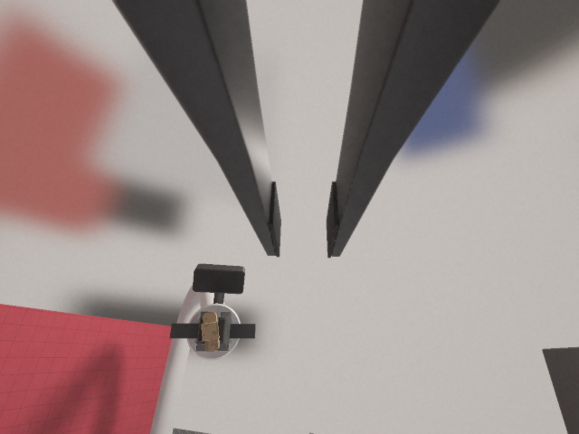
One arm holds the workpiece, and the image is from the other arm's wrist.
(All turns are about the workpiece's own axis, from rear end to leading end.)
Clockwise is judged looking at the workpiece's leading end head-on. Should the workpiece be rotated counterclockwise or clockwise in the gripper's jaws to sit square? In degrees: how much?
11° clockwise
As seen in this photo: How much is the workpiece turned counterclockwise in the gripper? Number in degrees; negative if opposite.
11
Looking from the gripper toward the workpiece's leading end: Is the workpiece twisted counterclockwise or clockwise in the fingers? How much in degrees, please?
11° clockwise
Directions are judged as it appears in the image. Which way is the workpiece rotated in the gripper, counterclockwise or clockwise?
Counterclockwise
